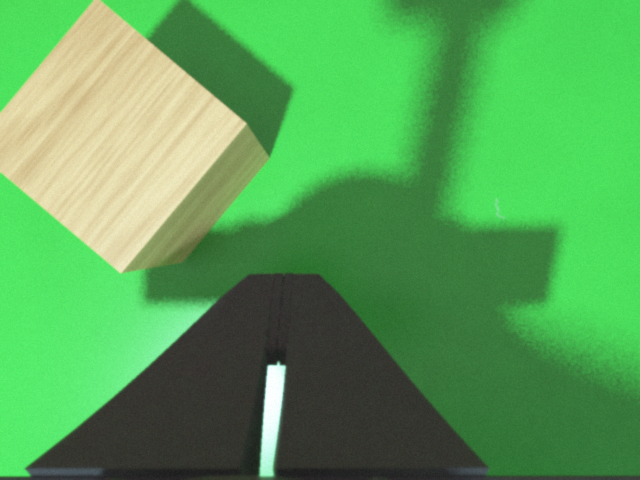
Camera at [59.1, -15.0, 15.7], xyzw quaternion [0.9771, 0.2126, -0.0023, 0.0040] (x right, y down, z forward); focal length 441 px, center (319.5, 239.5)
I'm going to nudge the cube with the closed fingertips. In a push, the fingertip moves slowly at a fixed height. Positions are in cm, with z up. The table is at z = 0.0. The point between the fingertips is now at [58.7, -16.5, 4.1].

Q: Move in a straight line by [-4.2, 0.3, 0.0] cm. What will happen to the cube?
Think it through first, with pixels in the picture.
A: The push goes from [284, 280] to [143, 204].
In the picture, it goes mostly left.
The center of mass is at [147, 154]. Projected to the push's height, it's at [121, 141].
The push's line passes below the center of mass.
Pushing left, below the center of mass, turns it clockwise.
Answer: It slides, and turns clockwise by about 20° (seen from above).

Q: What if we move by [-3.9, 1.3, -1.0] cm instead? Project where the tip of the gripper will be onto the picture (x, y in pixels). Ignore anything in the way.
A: [181, 176]

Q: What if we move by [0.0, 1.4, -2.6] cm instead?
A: [310, 232]
